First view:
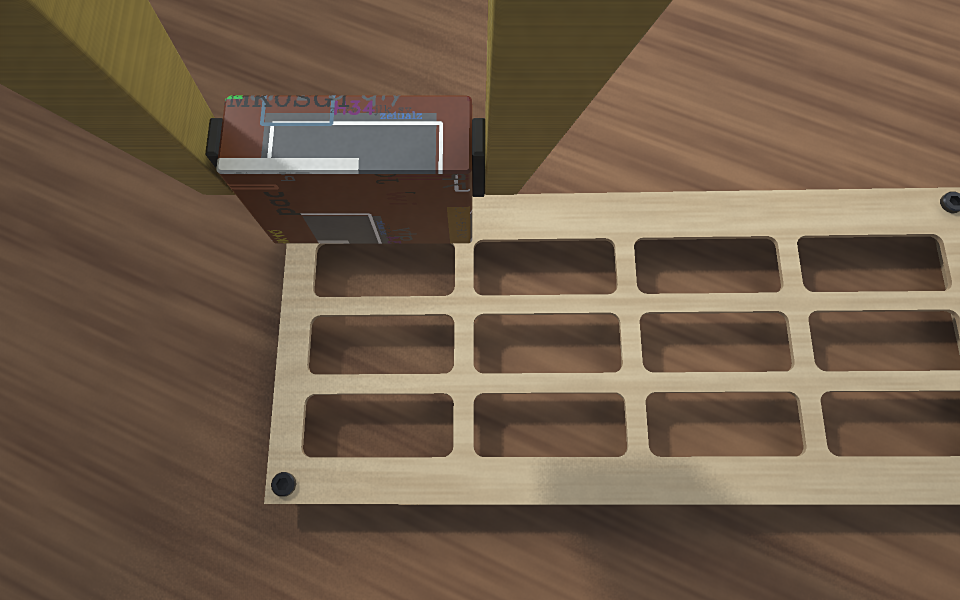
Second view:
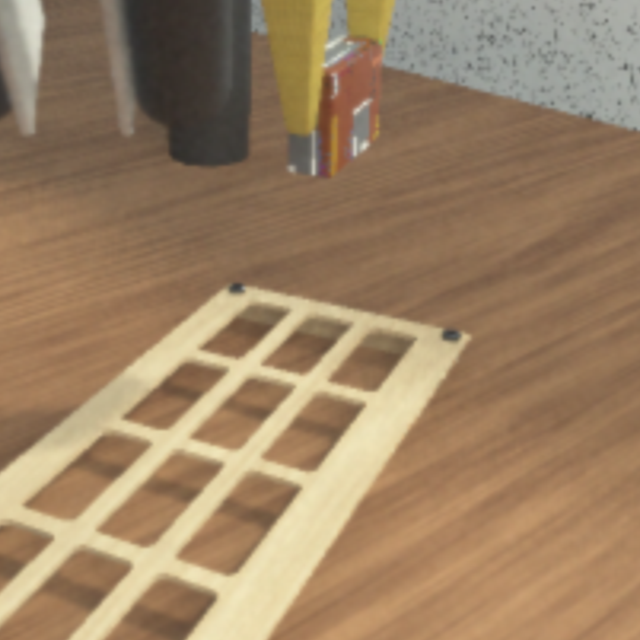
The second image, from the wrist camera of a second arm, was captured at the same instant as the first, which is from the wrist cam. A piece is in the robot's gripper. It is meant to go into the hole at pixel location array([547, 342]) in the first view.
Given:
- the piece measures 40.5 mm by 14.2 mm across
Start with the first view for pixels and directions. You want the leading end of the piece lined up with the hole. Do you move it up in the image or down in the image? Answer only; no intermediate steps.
down

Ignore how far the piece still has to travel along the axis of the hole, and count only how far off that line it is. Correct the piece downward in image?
Yes

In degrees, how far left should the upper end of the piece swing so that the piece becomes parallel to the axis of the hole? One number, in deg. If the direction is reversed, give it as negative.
2

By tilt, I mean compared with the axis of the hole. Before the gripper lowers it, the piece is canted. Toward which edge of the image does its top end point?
Right

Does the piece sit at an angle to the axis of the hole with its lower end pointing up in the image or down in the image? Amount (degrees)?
0 degrees

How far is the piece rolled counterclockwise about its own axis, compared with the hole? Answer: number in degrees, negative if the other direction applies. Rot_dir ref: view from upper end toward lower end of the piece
0
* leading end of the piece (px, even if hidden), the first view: (374, 212)
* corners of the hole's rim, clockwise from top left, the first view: (473, 313), (619, 312), (623, 372), (473, 373)
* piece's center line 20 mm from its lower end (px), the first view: (357, 166)
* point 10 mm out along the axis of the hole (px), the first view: (549, 335)
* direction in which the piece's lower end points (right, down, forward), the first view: [0.00, 0.29, 0.96]
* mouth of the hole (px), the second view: (243, 409)
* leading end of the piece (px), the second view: (334, 154)
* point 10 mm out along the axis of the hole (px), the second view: (243, 382)
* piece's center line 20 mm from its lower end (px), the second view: (336, 91)
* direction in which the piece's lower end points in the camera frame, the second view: [0.02, 0.88, 0.48]
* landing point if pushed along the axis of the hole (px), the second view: (325, 362)
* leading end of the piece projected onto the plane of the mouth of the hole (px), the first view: (416, 308)
